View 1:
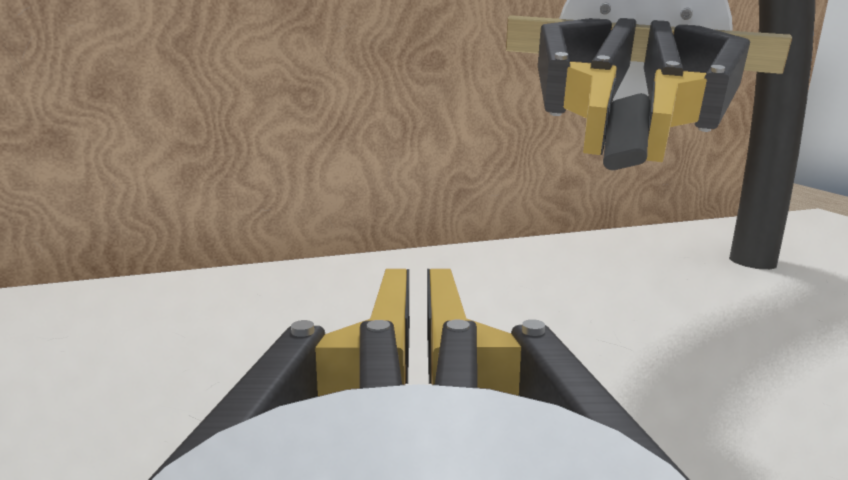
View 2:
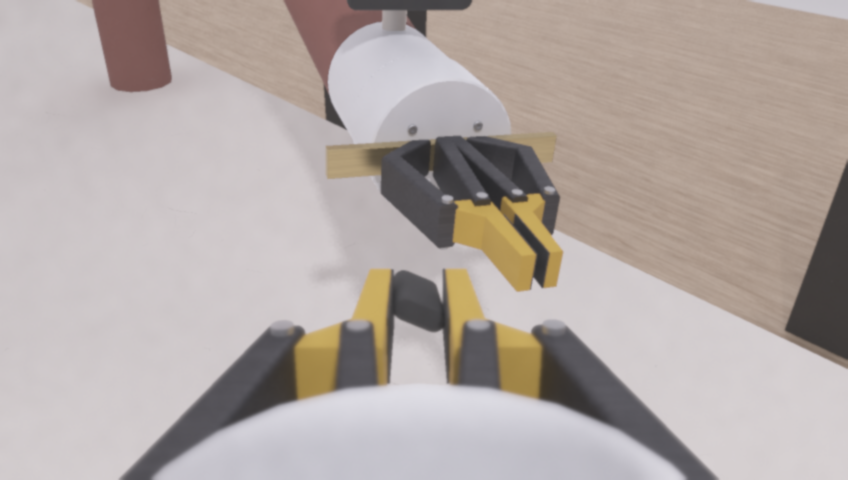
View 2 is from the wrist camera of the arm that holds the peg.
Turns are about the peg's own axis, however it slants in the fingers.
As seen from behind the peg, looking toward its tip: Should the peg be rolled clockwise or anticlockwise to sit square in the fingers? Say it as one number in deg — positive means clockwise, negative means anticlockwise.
-23
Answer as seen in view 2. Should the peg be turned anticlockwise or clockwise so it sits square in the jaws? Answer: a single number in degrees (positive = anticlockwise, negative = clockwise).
23
